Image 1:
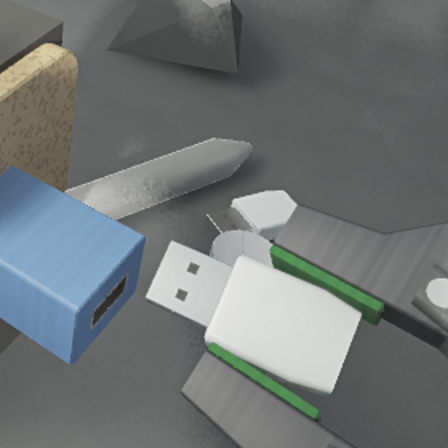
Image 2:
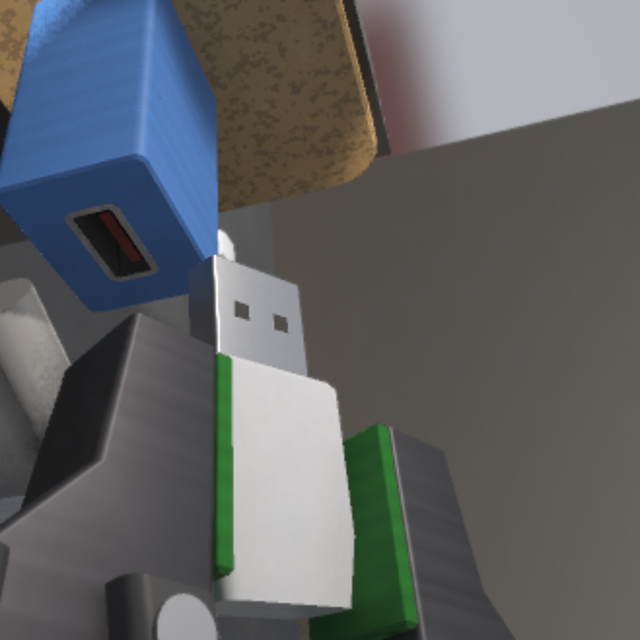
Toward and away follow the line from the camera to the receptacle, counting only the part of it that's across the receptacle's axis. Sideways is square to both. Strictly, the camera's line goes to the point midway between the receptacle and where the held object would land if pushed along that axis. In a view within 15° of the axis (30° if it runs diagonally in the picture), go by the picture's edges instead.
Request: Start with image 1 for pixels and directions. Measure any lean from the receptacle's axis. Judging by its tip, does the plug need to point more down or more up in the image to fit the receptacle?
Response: up

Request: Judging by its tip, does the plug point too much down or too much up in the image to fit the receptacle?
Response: down

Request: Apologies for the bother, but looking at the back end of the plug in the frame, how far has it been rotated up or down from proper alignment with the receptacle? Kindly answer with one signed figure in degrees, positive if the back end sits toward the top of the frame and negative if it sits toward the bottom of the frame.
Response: +5°

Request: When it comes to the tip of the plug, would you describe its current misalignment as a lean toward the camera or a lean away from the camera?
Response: Toward

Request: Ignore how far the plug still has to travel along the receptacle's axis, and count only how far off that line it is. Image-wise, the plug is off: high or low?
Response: High

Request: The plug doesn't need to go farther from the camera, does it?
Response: Yes, it does.

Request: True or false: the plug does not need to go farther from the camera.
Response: False

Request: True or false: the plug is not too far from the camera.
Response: True
